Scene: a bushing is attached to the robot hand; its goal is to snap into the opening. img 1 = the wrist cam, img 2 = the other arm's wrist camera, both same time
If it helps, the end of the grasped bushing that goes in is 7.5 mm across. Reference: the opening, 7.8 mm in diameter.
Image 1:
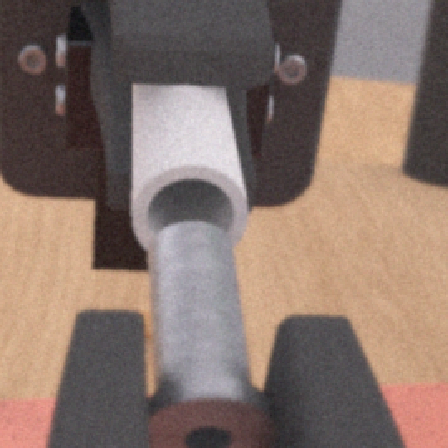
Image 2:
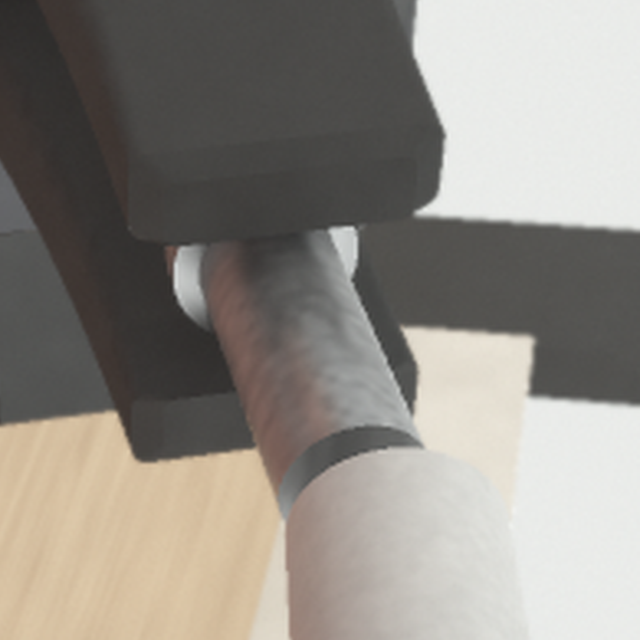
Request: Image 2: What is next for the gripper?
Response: Swing the bushing's back end 12° to the right and 4° further from the camera, pivoting on its leading end. Move the bushing 1.7 mm to the right. Then push it straight in.
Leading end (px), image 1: [190, 253]
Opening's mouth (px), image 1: [190, 217]
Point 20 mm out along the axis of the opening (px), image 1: [203, 350]
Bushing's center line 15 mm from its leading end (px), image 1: [203, 387]
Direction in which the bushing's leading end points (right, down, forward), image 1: [0.02, -0.68, 0.73]
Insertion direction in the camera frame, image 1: [0.06, -0.51, 0.86]
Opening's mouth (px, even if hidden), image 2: [396, 534]
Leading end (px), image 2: [355, 486]
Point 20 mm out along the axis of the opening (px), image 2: [369, 286]
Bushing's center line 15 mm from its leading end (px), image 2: [279, 298]
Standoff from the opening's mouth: 3.4 mm
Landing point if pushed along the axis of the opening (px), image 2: [359, 534]
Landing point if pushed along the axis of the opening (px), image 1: [188, 233]
